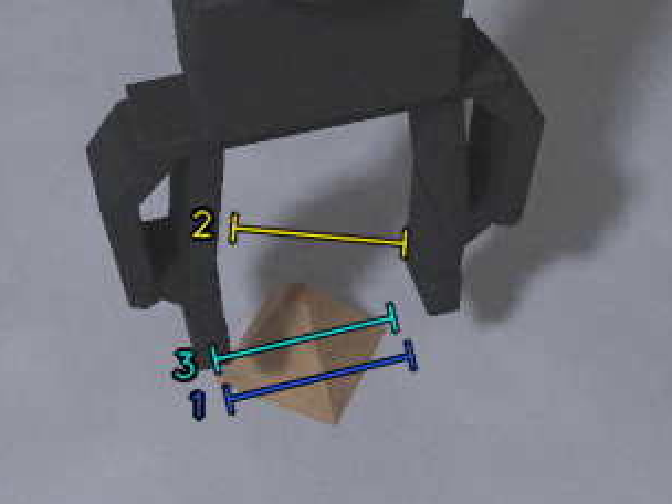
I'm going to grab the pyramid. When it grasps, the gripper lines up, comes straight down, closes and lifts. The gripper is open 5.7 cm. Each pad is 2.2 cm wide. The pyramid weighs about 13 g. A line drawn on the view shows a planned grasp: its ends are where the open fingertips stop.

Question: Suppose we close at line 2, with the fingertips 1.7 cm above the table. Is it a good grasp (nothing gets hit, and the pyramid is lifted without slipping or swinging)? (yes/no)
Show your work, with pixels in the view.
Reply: Open fingertips: (233, 228) and (404, 243)
Way in: clear.
Between the pads: nothing. They close 1.2 cm to the side of it.
Answer: no
